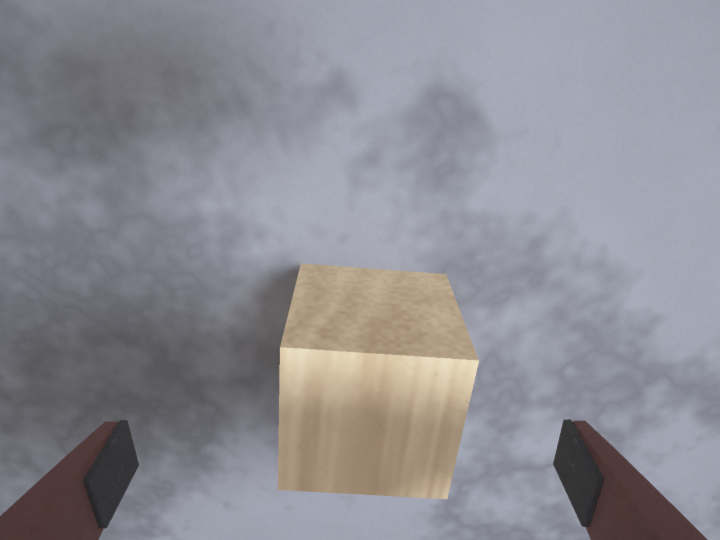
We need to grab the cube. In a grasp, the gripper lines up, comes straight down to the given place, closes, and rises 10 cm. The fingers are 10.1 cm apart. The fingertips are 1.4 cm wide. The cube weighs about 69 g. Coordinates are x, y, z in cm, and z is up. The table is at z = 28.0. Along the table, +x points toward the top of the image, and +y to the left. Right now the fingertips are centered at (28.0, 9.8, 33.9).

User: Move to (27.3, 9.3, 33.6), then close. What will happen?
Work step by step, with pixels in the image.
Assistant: Open fingertips: (164, 450) and (567, 449)
Their height above the table: 5.6 cm
Way in: clear.
Between the pads: nothing. They close 0.7 cm short of it.
Answer: The fingers miss it, and close on air.
